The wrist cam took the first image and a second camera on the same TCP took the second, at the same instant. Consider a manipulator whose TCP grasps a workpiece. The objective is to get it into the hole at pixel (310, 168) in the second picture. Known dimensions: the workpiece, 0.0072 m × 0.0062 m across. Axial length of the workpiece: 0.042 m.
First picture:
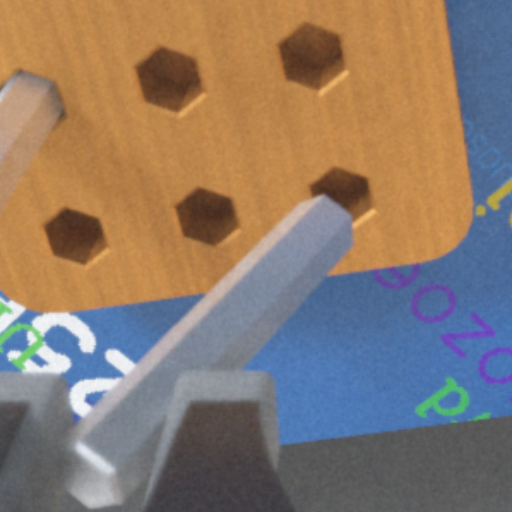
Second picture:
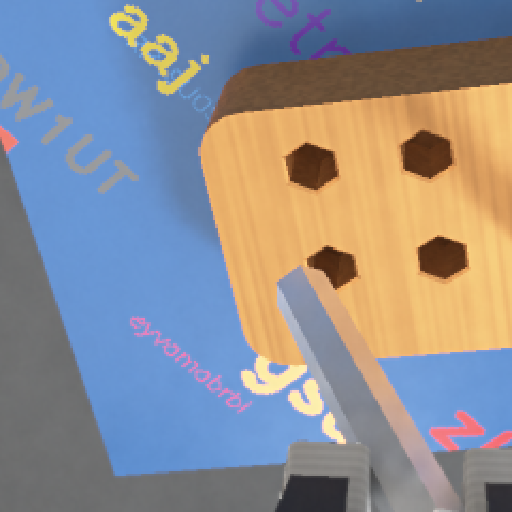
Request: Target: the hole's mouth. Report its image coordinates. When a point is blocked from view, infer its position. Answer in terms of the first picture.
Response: [341, 199]
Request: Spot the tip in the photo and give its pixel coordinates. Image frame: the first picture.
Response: [327, 222]
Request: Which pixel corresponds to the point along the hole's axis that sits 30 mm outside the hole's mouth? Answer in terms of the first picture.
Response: [328, 338]
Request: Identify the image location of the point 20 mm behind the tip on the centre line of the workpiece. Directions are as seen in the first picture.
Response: [227, 327]
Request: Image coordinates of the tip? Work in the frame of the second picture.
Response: [299, 286]
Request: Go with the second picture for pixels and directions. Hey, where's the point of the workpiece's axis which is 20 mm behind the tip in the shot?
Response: [354, 387]
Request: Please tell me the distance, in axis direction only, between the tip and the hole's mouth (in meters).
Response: 0.018
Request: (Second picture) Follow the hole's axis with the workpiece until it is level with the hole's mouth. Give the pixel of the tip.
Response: [314, 206]
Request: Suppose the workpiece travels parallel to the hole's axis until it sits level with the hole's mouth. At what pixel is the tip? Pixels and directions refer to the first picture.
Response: [335, 150]
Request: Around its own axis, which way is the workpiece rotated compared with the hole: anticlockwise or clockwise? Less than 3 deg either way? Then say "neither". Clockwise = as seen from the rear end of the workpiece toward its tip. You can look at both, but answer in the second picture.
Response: clockwise
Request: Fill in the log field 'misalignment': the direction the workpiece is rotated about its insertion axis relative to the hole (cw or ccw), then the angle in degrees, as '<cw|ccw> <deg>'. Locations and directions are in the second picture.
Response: cw 9
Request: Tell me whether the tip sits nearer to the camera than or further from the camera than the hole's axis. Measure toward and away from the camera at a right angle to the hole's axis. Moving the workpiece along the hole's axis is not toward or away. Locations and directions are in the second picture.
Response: further
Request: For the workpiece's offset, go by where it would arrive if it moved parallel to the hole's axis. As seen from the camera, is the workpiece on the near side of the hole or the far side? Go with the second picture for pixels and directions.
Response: far
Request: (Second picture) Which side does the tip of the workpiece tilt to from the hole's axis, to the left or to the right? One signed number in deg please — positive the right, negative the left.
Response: -23
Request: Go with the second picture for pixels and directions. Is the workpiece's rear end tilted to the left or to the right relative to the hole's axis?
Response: right
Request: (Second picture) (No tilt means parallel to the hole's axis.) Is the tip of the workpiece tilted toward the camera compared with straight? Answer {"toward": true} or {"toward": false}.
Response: {"toward": false}
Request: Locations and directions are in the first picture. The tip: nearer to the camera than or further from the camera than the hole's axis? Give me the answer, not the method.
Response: nearer
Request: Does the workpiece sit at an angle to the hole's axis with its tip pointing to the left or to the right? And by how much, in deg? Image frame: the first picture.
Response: 24 deg right
